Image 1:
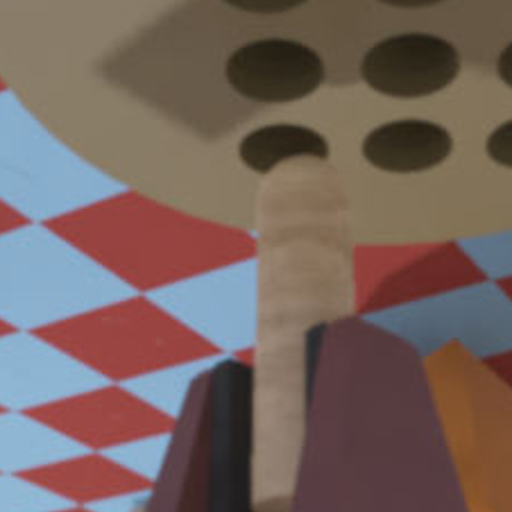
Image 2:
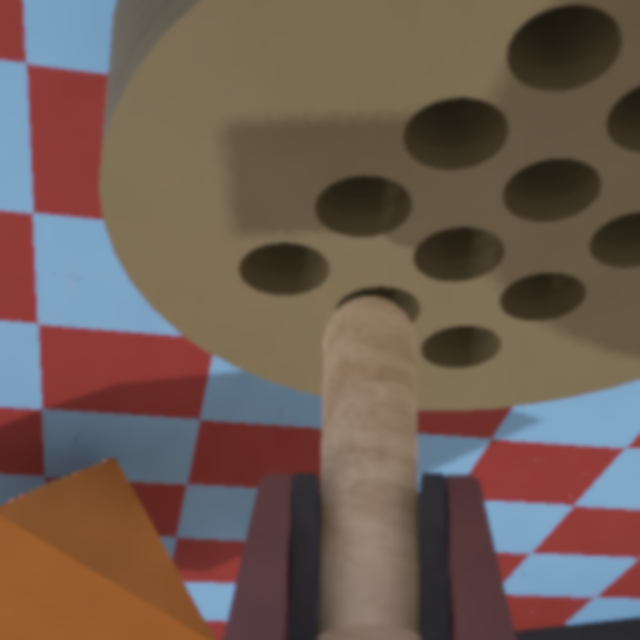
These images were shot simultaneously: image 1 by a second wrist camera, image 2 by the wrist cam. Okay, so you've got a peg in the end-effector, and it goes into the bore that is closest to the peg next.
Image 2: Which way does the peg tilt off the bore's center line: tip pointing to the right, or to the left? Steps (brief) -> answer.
Tip at (369, 304)
30 mm back along its center line: (369, 628)
If it were straight, that would be at (385, 623)
The difference has a component of 16.7 px to the left
At about 12.68 px/mm, that's 16.7 / 12.68 = 1.3 mm
Its back end leans asin(1.3 / 30) = 2° that way, so its tip points to the right
Final answer: right

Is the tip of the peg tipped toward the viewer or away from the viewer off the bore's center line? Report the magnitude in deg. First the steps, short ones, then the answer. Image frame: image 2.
Tip at (369, 304)
30 mm back along its center line: (369, 628)
If it were straight, that would be at (385, 623)
The difference has a component of 4.5 px away from the viewer
At about 4.04 px/mm, that's 4.5 / 4.04 = 1.1 mm
Its back end leans asin(1.1 / 30) = 2° that way, so its tip points toward the viewer
Final answer: toward, 2°

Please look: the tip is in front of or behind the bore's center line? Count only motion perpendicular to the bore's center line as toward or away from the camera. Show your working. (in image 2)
Image 2: tip at (369, 304), bore at (363, 207)
Image 1: tip at (304, 163), bore at (275, 72)
Let g be the gap along the axis, d the offset away from image 2's camera, and s the offset to the right in image 2
s ≈ 0.1 mm
In image 2 it looks 8.6 mm out along the axis: 0.78 g + 0.62 d = 8.6
In image 1 it looks 2.7 mm across the axis (right is positive): 0.72 d + 0.69 s = 2.7
Solving: g = 8.1 mm, d = 3.7 mm
Final answer: behind
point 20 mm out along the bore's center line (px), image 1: (273, 266)
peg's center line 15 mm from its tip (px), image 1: (305, 319)
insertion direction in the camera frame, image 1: [0.00, -0.88, 0.48]
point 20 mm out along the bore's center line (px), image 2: (373, 399)
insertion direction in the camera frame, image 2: [-0.04, -0.89, 0.46]
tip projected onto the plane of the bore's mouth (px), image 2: (365, 232)
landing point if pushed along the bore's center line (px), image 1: (304, 89)

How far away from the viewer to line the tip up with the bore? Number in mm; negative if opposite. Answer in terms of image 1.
-2.5

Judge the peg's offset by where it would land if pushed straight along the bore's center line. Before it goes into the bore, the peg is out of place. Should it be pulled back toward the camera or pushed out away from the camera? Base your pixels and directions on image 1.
Pulled back

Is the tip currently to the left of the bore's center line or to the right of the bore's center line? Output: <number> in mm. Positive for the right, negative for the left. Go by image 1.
2.6

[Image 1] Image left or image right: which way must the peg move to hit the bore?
Image left
